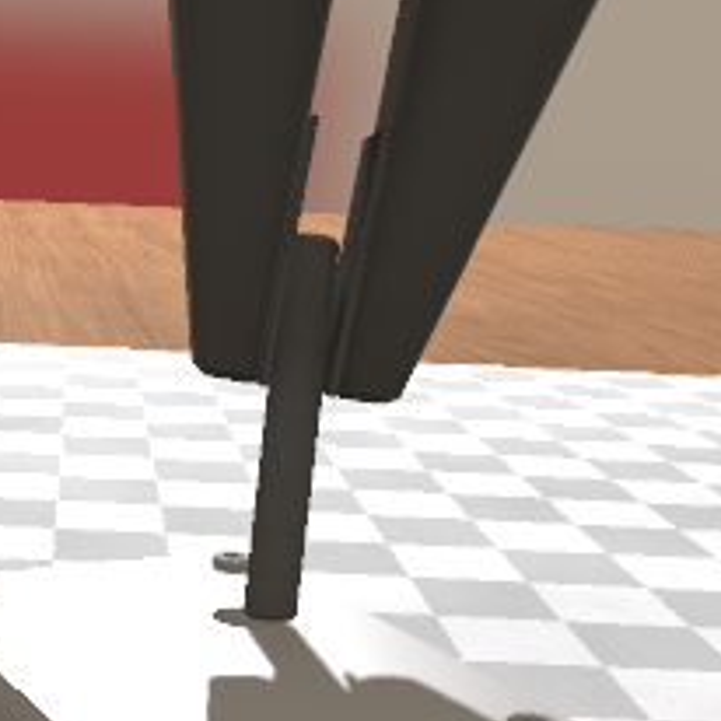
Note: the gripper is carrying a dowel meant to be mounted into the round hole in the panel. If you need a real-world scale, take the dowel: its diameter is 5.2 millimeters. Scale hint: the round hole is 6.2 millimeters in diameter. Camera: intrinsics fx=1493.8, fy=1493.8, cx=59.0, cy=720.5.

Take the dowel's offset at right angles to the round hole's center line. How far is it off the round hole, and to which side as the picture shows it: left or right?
2.5 mm to the right

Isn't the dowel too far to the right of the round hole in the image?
Yes

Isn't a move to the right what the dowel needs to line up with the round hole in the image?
No

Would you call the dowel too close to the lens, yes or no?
Yes

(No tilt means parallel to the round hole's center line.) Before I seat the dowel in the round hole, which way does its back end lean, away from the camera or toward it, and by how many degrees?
Away from the camera, by 14 degrees.

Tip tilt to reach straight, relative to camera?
14° away from the camera.
